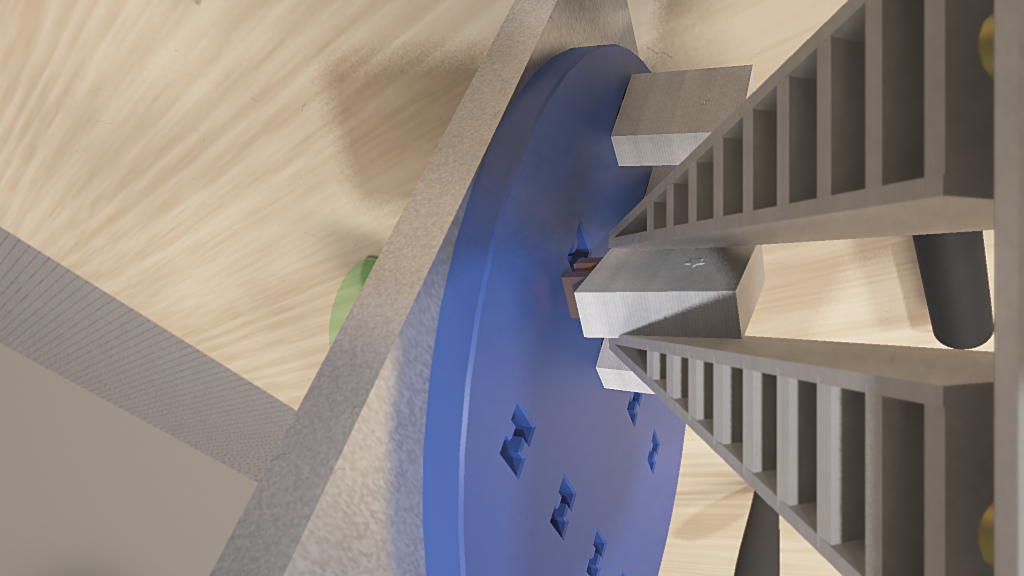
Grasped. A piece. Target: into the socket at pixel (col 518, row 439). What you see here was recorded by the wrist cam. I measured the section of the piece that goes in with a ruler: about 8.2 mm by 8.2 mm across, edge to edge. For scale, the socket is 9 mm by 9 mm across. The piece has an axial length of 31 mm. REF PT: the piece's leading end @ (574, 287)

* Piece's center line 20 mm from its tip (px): (682, 286)
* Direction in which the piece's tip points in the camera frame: [-0.86, 0.01, 0.52]
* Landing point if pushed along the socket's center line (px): (564, 287)
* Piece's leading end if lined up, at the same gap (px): (529, 441)

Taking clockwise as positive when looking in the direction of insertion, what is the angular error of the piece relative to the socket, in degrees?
25°

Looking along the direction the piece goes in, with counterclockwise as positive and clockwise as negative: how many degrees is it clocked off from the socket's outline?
-25°

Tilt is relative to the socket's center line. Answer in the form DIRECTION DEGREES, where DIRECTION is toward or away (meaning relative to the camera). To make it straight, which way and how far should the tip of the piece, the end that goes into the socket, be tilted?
toward 5

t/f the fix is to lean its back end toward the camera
false

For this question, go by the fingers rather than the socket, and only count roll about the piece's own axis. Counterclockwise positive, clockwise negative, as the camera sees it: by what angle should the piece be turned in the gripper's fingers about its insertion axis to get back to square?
-27°

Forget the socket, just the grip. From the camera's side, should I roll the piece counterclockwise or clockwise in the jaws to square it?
clockwise

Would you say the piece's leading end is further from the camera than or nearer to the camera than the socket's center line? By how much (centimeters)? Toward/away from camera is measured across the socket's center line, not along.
Further, 1.4 cm

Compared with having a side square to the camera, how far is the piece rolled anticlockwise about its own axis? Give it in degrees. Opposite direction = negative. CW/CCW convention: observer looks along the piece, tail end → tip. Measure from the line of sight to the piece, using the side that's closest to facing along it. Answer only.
+26
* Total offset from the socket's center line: 3.0 cm
